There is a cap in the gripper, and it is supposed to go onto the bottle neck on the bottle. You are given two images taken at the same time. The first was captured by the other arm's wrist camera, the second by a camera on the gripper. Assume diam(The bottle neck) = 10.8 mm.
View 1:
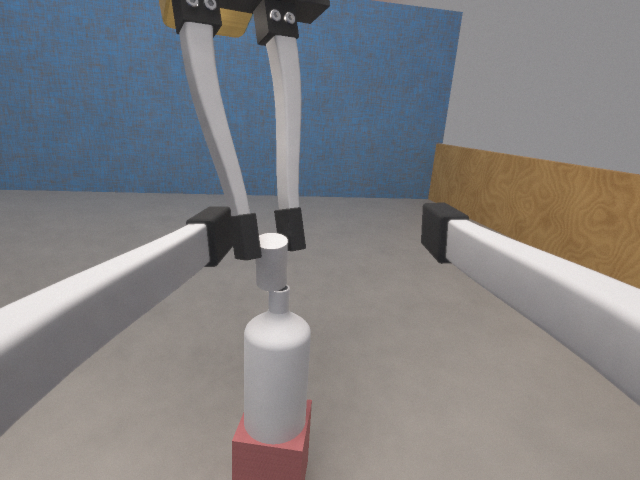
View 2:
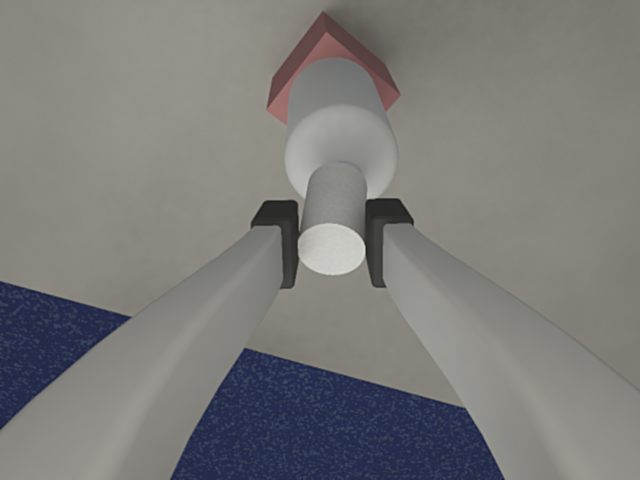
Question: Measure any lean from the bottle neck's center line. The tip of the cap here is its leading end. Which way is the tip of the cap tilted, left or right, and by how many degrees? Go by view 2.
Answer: Right, 7.4 degrees
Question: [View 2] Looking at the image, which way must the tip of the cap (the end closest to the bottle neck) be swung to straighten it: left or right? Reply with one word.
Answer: left
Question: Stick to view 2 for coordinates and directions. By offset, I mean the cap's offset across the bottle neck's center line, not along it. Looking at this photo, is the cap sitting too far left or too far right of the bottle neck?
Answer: It's sitting too far left.
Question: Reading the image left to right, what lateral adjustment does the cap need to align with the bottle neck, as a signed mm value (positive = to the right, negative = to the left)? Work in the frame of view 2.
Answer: +2.1 mm
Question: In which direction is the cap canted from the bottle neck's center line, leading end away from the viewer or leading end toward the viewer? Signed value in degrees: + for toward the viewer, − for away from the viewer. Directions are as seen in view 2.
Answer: 8.7
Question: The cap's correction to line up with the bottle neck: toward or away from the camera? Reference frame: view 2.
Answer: Away
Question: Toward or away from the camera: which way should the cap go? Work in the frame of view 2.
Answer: Away from the camera
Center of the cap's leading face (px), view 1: (271, 282)
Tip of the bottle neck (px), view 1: (279, 287)
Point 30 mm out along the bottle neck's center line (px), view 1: (281, 232)
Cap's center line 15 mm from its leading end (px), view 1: (271, 258)
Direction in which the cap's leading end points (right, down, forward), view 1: [-0.06, 0.88, 0.47]
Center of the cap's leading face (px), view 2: (337, 187)
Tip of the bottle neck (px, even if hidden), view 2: (346, 197)
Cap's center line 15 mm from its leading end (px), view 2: (333, 222)
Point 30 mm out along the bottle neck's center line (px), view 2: (355, 256)
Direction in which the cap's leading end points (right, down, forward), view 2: [0.08, -0.65, 0.76]
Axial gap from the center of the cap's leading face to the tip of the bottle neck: 1.7 mm
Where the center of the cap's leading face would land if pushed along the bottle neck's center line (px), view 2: (337, 184)
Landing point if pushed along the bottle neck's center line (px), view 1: (271, 285)
